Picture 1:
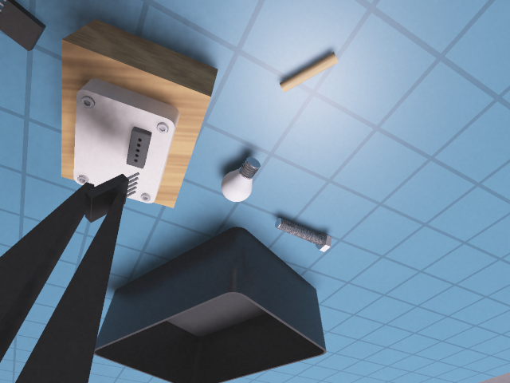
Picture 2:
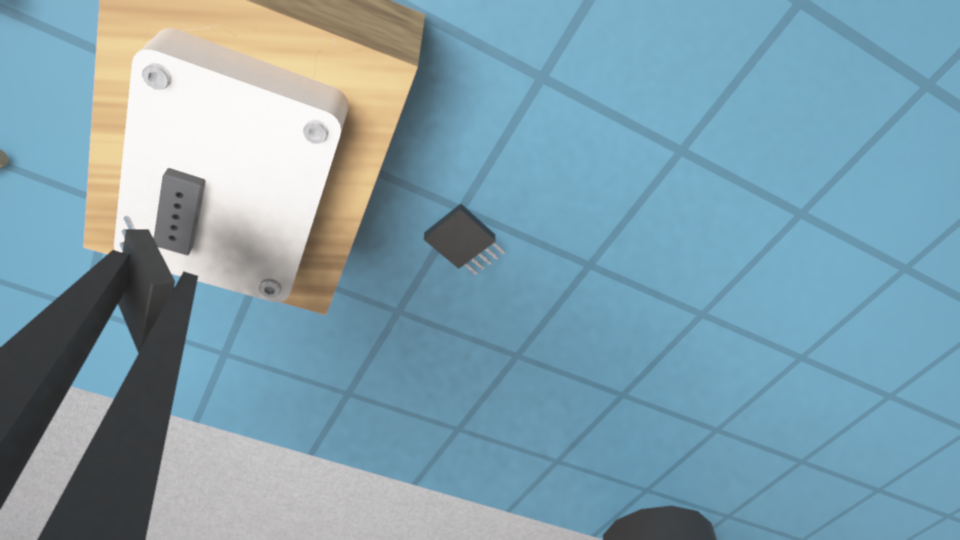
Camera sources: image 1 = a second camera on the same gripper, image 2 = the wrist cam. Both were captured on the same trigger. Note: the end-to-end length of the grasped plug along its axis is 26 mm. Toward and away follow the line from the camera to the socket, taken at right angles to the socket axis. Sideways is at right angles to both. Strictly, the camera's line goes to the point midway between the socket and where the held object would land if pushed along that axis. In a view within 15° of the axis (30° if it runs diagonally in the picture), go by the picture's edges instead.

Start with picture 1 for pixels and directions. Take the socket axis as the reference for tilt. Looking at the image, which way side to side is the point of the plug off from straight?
Right

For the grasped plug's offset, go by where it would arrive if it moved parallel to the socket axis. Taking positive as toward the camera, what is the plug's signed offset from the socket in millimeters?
-3.0 mm

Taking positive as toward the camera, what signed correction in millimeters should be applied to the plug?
+3.0 mm

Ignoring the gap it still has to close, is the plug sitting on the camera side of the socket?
No

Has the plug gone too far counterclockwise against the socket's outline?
No

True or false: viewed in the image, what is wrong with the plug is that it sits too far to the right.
True

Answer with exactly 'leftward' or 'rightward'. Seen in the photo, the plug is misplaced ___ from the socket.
rightward

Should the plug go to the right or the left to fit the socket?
It should go to the left.
